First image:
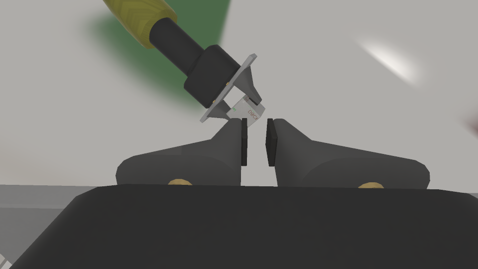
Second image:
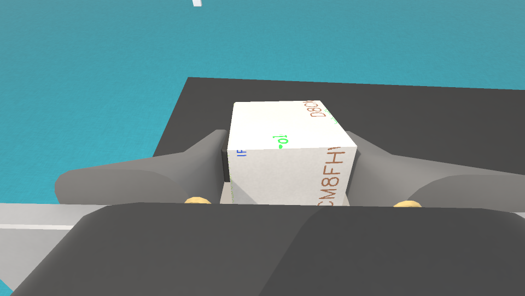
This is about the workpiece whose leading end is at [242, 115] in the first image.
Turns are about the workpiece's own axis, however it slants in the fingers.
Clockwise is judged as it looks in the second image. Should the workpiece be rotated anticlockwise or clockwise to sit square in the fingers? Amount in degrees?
Clockwise, 5°
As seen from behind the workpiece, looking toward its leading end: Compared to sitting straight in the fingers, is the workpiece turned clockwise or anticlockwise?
Anticlockwise
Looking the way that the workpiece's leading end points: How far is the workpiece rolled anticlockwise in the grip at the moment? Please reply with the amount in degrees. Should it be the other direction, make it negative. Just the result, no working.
5
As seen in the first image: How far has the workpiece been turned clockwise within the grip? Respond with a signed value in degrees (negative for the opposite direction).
5
